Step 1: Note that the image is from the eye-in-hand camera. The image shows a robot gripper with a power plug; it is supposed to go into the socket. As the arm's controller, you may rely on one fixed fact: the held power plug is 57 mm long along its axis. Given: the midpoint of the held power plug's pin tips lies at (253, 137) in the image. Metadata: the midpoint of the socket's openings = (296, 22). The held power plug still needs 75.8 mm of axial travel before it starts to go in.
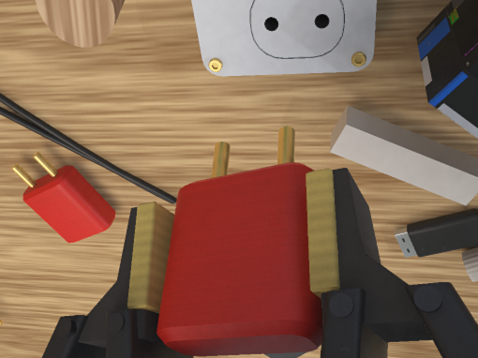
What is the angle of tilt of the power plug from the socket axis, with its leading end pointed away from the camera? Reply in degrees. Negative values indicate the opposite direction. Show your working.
Leading end at (253, 137)
50 mm back along its center line: (241, 315)
If it were straight, that would be at (214, 277)
The difference has a component of 39.8 px further from the camera
At about 2.85 px/mm, that's 39.8 / 2.85 = 14.0 mm
Its rear end leans asin(14.0 / 50) = 16° that way, so its leading end points nearer to the camera
Answer: -16
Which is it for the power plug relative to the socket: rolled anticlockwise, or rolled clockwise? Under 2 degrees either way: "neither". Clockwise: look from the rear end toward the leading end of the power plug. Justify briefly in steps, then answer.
Across its leading end, its midline runs from (216, 146) to (294, 128)
Matched to the socket, that would run from (212, 139) to (296, 135)
So it's rolled about 15° anticlockwise
Answer: anticlockwise
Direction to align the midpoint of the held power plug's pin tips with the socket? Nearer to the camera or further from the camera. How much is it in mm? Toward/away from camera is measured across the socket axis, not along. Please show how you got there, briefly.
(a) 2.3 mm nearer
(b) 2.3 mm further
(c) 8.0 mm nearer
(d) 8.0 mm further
Leading end at (253, 137), socket at (296, 22)
Gap along the axis ≈ 75.8 mm
Pushed straight in, it lands at (285, 26)
Its miss has a component of 6.1 px further from the camera
Scale that way ≈ 2.62 px/mm
Offset = 6.1 / 2.62 = 2.3 mm
Answer: a
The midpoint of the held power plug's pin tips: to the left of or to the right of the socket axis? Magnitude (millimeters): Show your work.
Leading end at (253, 137), socket at (296, 22)
Gap along the axis ≈ 75.8 mm
Pushed straight in, it lands at (285, 26)
Its miss has a component of 10.0 px to the left
Scale that way ≈ 2.64 px/mm
Offset = 10.0 / 2.64 = 3.8 mm
Answer: 3.8 mm left
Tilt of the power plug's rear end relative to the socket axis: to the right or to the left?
right
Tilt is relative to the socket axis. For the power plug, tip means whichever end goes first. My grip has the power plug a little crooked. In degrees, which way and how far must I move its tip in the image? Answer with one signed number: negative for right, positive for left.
-9°
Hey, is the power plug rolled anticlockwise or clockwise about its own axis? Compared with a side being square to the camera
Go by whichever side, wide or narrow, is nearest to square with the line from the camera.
anticlockwise
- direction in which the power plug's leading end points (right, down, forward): [0.07, -0.87, 0.49]
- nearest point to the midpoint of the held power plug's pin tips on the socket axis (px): (269, 134)
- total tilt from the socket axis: 19 degrees
